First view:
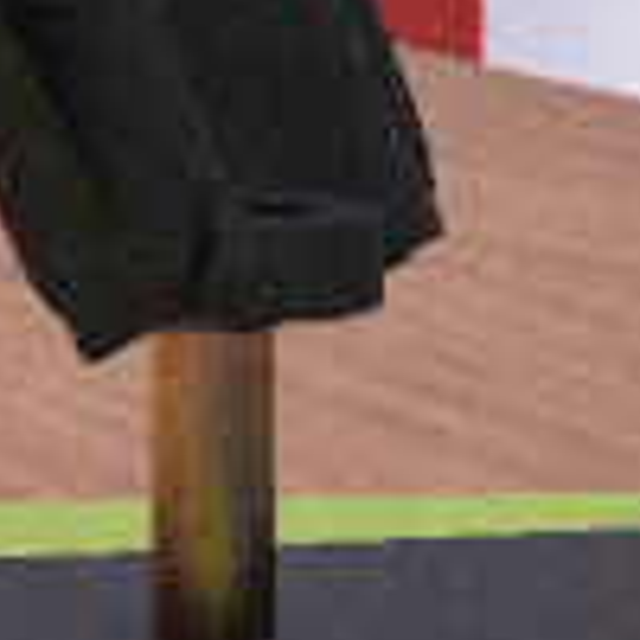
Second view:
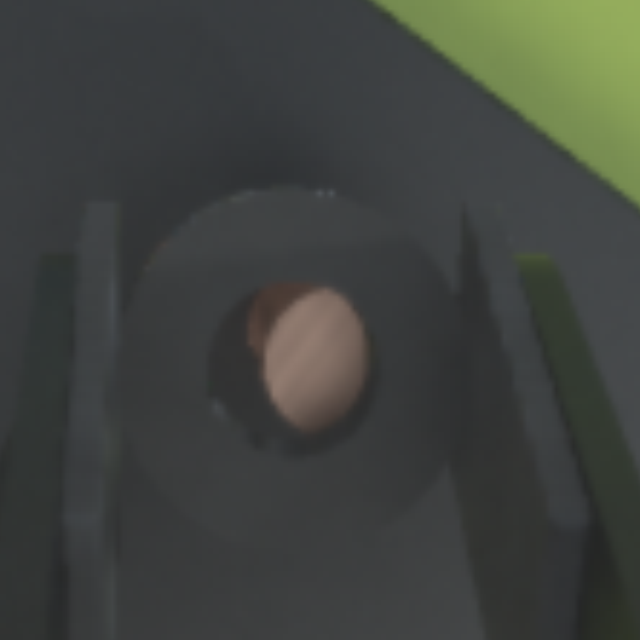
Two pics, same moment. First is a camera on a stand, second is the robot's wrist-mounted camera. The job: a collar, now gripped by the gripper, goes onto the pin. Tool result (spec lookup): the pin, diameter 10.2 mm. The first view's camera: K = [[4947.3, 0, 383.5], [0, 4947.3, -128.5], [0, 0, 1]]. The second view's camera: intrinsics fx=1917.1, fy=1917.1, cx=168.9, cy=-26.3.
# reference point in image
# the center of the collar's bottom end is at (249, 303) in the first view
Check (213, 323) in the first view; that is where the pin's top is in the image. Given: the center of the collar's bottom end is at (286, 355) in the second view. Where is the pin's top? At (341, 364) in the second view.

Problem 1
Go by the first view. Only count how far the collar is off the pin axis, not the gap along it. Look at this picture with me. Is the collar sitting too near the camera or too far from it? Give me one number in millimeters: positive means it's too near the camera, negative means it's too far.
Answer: -2.5 mm
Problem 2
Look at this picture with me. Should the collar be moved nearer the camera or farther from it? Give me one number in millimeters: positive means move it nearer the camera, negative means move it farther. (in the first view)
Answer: +2.5 mm
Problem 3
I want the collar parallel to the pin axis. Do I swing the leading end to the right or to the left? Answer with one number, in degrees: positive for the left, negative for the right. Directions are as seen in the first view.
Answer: 0
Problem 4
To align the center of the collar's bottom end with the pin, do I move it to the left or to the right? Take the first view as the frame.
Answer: Left
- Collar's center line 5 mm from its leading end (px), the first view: (249, 243)
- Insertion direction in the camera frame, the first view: [-0.01, 1.00, 0.08]
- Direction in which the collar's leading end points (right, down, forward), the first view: [-0.01, 1.00, 0.08]
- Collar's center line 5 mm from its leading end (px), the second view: (290, 364)
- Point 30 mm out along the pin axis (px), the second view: (393, 430)
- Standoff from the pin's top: 1.3 mm
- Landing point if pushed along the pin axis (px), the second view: (284, 353)
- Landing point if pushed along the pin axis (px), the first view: (249, 318)
